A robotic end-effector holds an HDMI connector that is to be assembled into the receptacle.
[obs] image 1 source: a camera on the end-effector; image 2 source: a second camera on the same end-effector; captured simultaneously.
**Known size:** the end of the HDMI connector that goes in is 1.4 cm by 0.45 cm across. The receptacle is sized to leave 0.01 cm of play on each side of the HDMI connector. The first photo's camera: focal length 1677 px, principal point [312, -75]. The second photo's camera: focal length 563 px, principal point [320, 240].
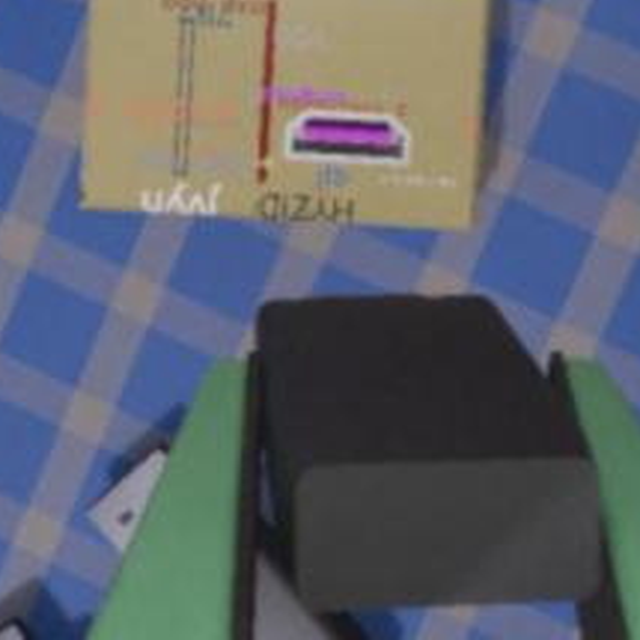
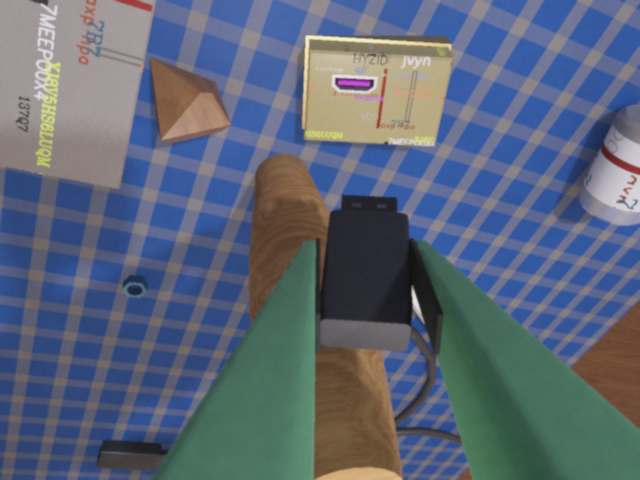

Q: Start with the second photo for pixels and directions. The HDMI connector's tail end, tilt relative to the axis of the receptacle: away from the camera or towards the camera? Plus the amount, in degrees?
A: 0°

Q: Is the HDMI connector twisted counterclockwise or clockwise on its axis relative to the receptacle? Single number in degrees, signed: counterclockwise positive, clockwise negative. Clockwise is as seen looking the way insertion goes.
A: 3

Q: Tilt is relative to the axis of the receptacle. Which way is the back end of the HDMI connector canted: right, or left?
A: It's canted left.

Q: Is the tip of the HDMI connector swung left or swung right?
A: It's swung right.

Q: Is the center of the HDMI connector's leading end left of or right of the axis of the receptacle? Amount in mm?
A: Right, 1 mm

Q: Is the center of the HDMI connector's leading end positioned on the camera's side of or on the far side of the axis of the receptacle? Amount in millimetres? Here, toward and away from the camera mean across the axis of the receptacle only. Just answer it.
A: Camera's side, 1 mm

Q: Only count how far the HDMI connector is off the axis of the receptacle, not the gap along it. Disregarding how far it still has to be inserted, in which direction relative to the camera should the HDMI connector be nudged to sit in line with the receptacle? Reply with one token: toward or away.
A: away
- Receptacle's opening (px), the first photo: [347, 137]
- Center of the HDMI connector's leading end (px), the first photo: [362, 320]
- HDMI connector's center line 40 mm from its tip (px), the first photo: [439, 508]
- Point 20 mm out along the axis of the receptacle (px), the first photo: [351, 170]
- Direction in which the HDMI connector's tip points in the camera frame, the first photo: [-0.08, -0.05, 1.00]
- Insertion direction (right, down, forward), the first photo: [0.00, -0.07, 1.00]
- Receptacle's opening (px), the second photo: [354, 84]
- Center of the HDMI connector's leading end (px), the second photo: [369, 202]
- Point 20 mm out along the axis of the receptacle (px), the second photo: [357, 110]
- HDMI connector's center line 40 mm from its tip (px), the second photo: [365, 321]
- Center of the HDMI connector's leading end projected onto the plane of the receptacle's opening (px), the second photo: [355, 81]
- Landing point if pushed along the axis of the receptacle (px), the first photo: [345, 147]
